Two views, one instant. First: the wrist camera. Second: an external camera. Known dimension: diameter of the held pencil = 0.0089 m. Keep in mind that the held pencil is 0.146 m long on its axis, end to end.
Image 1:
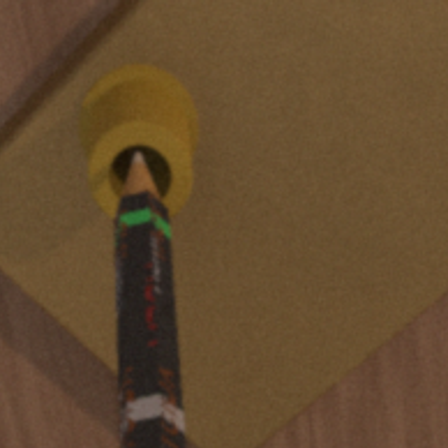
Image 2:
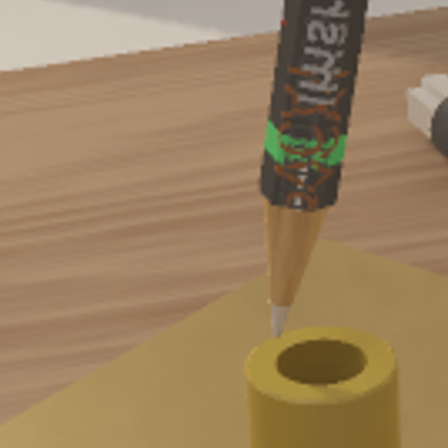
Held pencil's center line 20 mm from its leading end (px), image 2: (300, 175)
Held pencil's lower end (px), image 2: (276, 335)
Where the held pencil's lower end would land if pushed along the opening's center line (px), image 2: (278, 367)
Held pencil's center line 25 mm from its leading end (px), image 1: (142, 242)

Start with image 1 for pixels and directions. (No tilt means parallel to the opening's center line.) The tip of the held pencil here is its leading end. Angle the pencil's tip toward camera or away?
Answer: away

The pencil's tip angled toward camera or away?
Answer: toward
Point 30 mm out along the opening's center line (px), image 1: (142, 248)

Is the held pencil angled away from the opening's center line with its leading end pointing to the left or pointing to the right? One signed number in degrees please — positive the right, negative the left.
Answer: -1
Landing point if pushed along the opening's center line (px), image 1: (137, 146)

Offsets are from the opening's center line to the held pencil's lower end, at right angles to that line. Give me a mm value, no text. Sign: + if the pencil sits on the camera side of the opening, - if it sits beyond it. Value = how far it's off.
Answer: 5.1

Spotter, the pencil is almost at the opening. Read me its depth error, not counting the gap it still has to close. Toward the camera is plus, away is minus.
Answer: +5.1 mm

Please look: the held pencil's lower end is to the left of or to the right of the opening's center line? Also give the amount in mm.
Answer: Left, 0.3 mm
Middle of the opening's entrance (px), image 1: (140, 176)
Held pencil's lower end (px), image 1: (138, 155)
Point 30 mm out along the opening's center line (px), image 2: (309, 121)
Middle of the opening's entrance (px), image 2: (321, 361)
